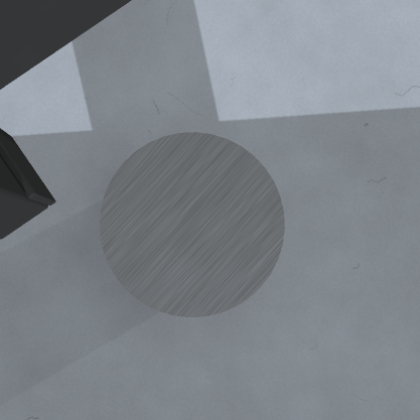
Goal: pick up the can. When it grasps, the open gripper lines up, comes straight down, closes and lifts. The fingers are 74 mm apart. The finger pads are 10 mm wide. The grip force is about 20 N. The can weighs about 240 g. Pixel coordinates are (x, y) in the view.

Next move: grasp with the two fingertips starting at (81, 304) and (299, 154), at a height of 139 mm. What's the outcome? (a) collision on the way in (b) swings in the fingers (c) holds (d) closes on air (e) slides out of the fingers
d
